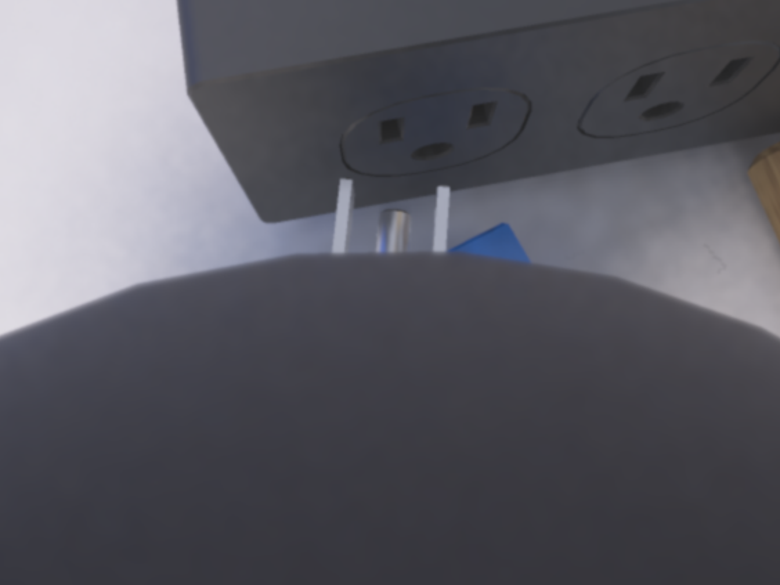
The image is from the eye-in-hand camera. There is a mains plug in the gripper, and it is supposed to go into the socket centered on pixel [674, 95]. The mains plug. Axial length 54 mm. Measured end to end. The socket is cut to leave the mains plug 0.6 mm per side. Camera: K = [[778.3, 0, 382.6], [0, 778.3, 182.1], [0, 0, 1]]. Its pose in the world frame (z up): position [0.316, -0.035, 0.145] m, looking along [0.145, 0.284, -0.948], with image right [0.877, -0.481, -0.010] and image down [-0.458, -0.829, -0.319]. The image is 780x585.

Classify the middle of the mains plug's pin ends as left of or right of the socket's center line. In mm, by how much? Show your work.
Leading end at (395, 200), socket at (674, 95)
Gap along the axis ≈ 8.5 mm
Pushed straight in, it lands at (384, 144)
Its miss has a component of 293.3 px left
Scale that way ≈ 7.04 px/mm
Offset = 293.3 / 7.04 = 41.7 mm
Final answer: left, 41.7 mm
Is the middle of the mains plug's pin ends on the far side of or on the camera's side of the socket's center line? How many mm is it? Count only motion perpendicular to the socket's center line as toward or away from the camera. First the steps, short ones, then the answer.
Leading end at (395, 200), socket at (674, 95)
Gap along the axis ≈ 8.5 mm
Pushed straight in, it lands at (384, 144)
Its miss has a component of 28.9 px towards the camera
Scale that way ≈ 2.41 px/mm
Offset = 28.9 / 2.41 = 12.0 mm
Final answer: camera's side, 12.0 mm
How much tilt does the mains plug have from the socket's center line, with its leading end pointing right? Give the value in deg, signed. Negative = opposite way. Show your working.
Leading end at (395, 200)
10 mm back along its center line: (389, 270)
If it were straight, that would be at (409, 269)
The difference has a component of 18.5 px left
At about 7.21 px/mm, that's 18.5 / 7.21 = 2.6 mm
Its back end leans asin(2.6 / 10) = 15° that way, so its leading end points right
Final answer: 15
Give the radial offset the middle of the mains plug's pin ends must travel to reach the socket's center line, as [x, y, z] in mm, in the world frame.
[41.2, -13.6, -0.7]
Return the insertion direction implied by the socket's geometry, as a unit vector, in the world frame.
[0.31, 0.95, 0.00]
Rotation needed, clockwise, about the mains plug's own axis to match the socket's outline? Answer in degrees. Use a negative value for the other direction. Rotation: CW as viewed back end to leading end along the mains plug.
0
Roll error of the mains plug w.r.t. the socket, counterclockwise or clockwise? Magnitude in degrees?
0 deg
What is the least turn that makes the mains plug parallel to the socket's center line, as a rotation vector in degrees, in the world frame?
[1, 0, 16]
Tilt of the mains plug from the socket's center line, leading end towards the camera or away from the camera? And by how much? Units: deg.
away, 5 deg
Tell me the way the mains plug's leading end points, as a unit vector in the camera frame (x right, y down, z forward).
[0.09, -0.94, 0.33]
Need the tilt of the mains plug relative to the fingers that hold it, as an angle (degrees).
65 deg
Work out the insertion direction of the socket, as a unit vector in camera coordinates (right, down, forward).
[-0.18, -0.93, 0.32]
